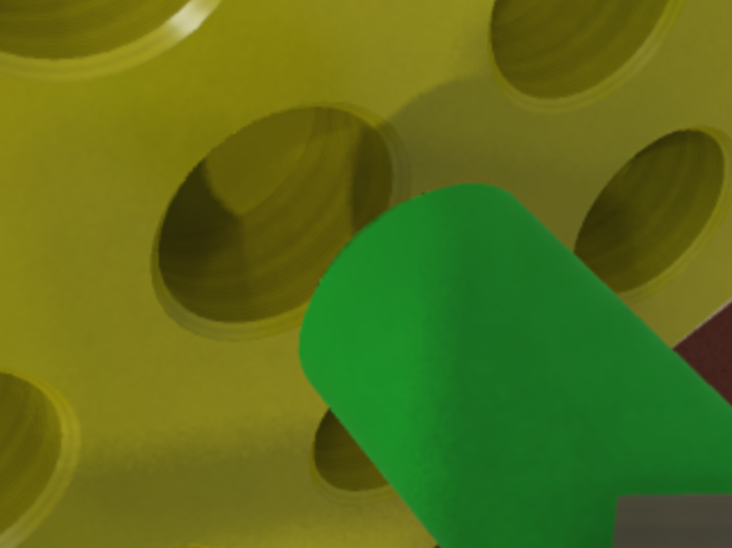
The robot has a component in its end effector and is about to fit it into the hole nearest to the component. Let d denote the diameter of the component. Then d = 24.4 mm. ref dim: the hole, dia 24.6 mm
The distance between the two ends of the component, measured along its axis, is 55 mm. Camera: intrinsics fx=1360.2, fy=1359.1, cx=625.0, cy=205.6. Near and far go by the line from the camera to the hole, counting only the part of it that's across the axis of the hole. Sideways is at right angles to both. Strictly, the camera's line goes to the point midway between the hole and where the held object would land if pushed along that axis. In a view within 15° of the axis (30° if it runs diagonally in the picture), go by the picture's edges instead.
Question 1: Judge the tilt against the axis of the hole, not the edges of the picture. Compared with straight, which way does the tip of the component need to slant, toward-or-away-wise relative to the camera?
Away from the camera
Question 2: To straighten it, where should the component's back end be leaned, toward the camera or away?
It should be leaned toward the camera.
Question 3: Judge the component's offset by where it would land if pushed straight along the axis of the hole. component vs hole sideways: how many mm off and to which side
4.5 mm, right
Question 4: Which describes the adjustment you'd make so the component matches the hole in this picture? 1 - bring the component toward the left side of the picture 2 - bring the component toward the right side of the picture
1
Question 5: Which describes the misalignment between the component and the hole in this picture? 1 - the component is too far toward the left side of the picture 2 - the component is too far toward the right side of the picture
2
